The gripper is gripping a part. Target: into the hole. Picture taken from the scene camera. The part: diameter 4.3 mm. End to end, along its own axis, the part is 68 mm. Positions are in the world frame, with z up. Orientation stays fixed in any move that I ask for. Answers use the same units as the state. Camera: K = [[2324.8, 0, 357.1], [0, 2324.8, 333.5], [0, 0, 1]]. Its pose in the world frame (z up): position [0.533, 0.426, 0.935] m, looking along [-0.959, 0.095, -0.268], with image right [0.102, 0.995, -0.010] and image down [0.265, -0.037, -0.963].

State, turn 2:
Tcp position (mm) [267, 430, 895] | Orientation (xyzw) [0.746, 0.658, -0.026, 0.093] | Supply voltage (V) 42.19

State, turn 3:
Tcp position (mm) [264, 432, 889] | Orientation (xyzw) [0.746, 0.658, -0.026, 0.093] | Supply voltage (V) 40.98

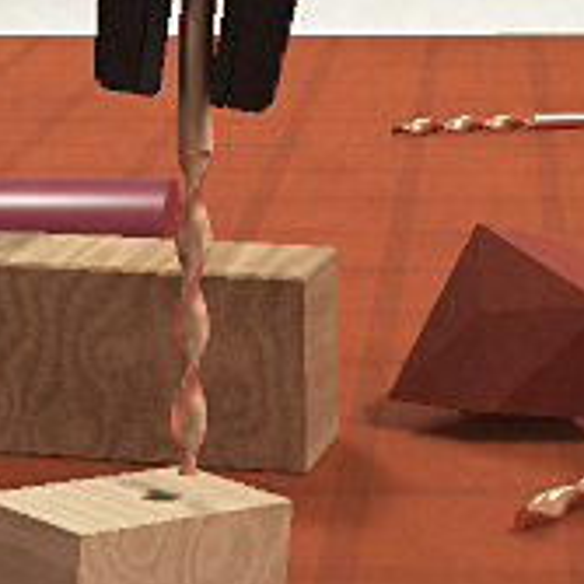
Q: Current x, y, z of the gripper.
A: [264, 432, 889]
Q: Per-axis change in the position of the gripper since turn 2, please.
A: [-3, 2, -6]
